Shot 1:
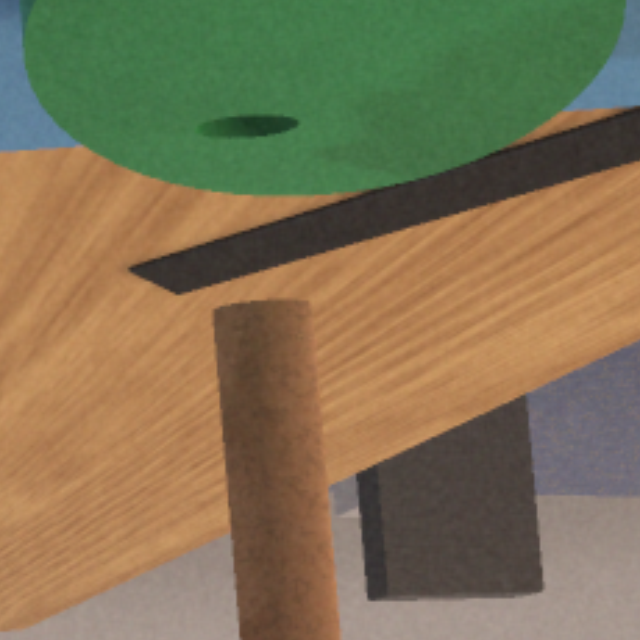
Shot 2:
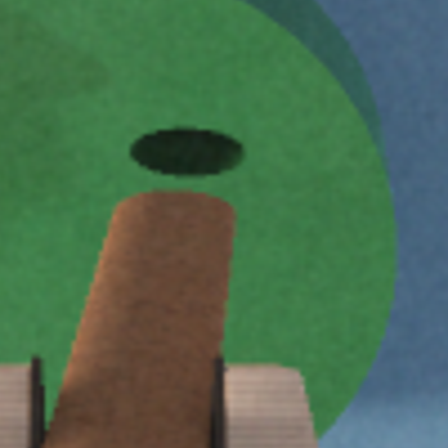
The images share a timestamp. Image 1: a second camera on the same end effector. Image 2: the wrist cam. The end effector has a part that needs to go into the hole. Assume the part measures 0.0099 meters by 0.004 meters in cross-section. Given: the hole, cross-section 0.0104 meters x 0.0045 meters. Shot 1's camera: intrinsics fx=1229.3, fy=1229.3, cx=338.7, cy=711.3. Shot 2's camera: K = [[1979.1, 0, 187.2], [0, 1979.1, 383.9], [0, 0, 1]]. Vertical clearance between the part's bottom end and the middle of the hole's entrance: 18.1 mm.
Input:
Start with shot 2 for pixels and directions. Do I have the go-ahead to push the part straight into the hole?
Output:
Yes. It's lined up and straight, so guide it straight in.
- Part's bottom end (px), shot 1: (262, 307)
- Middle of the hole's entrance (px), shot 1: (246, 126)
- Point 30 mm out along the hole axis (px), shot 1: (272, 427)
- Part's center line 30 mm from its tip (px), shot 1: (288, 610)
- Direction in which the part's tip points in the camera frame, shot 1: [-0.09, -1.00, 0.02]
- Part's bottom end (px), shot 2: (175, 213)
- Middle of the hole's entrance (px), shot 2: (187, 152)
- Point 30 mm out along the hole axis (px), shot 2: (165, 259)
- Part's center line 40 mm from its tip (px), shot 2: (135, 406)
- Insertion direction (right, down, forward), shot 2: [0.06, -0.38, 0.92]
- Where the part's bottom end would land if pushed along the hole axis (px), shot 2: (187, 153)
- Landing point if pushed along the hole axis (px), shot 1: (246, 126)
